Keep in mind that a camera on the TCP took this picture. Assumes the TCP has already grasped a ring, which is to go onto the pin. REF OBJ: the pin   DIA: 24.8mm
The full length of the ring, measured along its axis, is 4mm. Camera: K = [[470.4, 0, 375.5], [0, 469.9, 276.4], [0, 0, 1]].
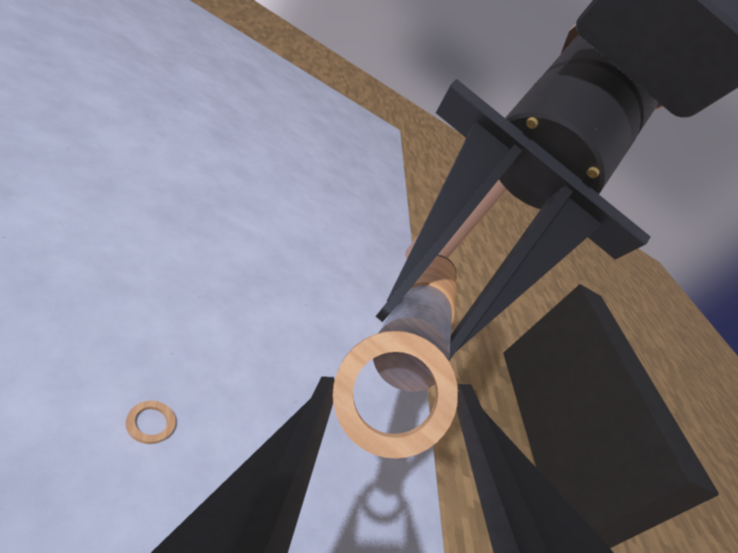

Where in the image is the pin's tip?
(410,354)
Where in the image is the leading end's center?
(394,391)
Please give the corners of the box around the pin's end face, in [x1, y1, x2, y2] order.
[372, 317, 449, 391]
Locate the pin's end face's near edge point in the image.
(421,319)
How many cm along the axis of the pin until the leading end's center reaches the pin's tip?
1.01 cm
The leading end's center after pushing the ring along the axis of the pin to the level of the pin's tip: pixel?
(398,379)
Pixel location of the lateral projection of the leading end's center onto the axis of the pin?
(406,365)
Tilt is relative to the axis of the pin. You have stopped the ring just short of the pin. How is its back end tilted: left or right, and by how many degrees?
Right, 8°
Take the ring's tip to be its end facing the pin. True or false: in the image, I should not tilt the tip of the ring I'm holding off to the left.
True
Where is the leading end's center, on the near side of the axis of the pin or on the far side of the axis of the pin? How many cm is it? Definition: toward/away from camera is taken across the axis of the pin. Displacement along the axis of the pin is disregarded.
0.92 cm to the far side
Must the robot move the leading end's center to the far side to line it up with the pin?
no
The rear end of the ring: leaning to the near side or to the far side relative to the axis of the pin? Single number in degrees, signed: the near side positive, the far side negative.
15
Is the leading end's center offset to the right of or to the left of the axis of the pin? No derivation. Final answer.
left
